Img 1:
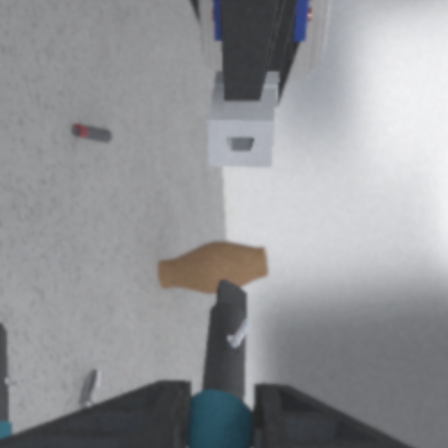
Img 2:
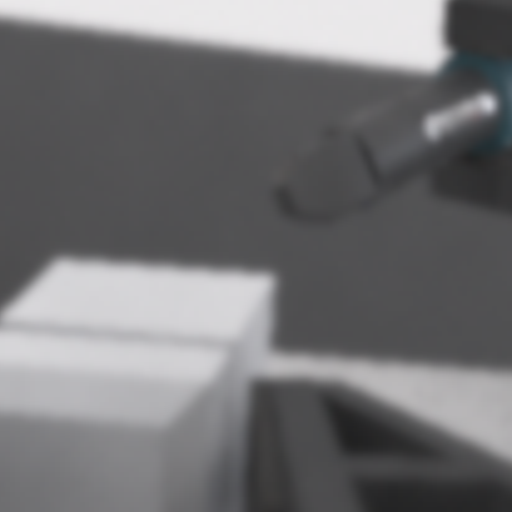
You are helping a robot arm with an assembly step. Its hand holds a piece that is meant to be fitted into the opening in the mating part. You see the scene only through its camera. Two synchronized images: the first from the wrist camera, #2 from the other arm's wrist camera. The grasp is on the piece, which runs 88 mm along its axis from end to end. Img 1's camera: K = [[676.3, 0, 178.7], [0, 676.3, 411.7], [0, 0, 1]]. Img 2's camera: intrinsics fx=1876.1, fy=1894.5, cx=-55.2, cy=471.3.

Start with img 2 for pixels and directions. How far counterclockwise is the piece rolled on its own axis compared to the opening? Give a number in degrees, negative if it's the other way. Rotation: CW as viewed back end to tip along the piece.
-28
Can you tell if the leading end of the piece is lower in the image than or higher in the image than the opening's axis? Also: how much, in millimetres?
higher, 2 mm
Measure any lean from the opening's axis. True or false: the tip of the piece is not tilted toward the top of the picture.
True
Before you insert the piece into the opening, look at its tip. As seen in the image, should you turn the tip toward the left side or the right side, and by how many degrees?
The right side, 18 degrees
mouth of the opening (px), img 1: (240, 144)
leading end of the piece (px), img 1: (230, 285)
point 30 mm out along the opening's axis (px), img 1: (230, 223)
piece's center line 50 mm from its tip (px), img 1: (220, 433)
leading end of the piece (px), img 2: (284, 201)
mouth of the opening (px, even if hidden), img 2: (159, 396)
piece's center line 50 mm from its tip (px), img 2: (493, 92)
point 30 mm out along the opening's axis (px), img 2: (234, 281)
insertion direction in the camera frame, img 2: [-0.30, 0.34, -0.89]
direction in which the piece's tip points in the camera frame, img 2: [-0.59, 0.34, -0.74]
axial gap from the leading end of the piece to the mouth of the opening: 51 mm
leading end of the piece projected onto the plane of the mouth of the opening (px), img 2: (174, 368)
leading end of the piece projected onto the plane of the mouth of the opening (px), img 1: (248, 141)
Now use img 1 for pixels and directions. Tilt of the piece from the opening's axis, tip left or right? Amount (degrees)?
left, 1°
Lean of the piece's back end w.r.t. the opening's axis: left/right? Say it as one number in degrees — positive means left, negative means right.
-1
